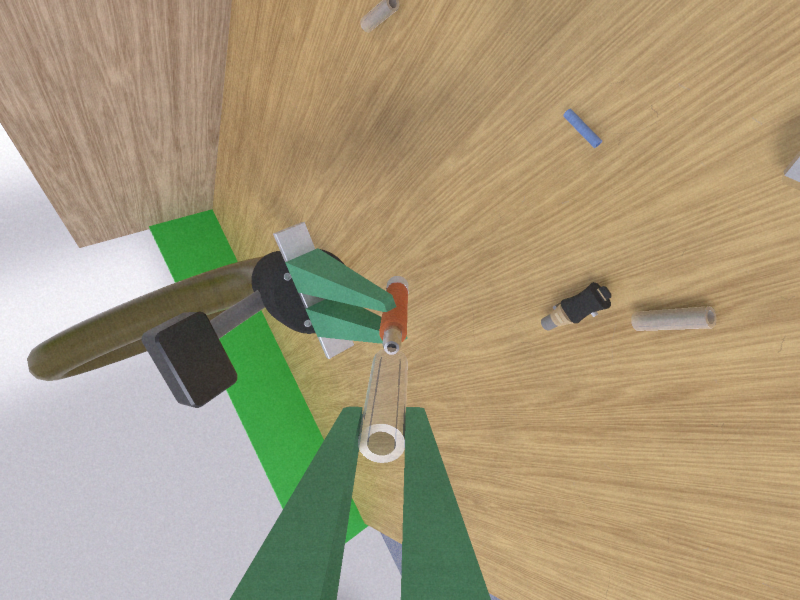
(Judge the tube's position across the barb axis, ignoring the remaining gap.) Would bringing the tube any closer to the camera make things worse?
No
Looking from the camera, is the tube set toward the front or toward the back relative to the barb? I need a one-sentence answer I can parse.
It is set toward the back.
